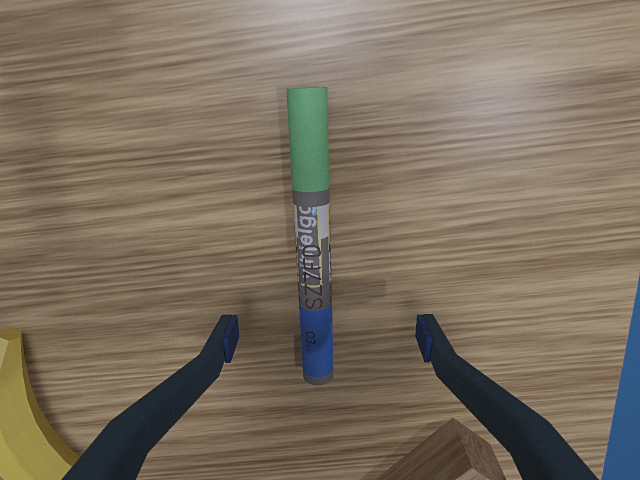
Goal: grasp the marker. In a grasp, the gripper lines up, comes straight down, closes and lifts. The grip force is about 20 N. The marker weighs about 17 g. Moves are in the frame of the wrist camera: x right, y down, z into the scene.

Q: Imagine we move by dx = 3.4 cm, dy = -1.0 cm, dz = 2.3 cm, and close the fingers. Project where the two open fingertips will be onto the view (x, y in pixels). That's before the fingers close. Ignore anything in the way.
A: [319, 294] and [475, 294]

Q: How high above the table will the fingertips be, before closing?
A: 0.9 cm

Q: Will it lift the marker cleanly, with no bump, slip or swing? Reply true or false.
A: false
